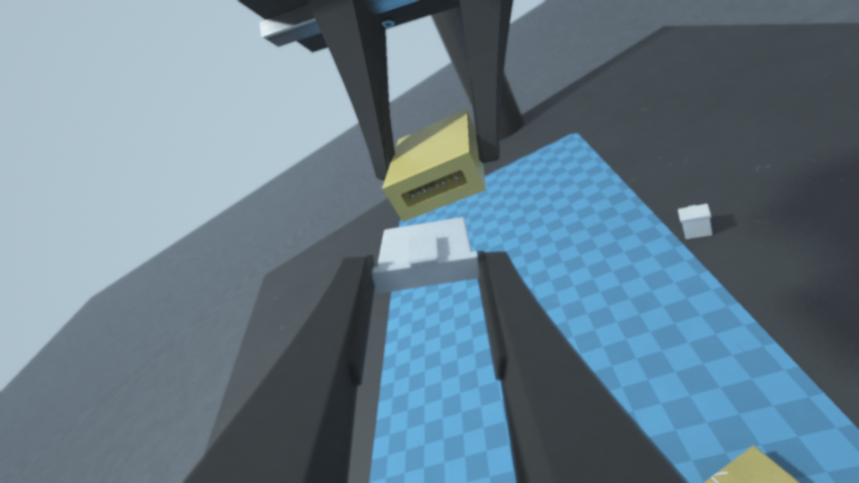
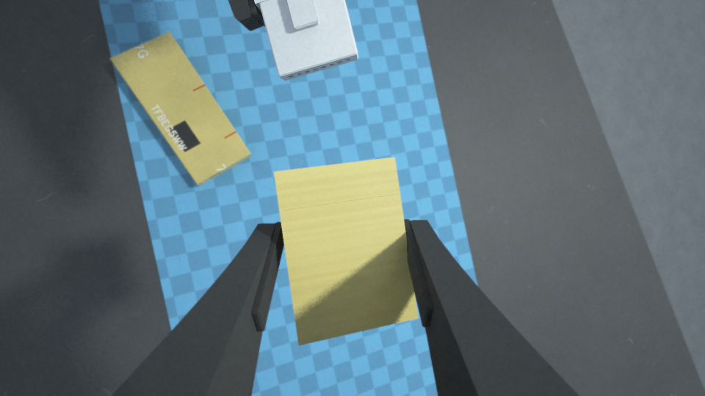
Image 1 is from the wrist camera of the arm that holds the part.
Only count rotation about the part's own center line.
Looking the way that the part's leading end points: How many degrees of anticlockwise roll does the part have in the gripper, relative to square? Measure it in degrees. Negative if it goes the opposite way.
8
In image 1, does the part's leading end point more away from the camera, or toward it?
Away
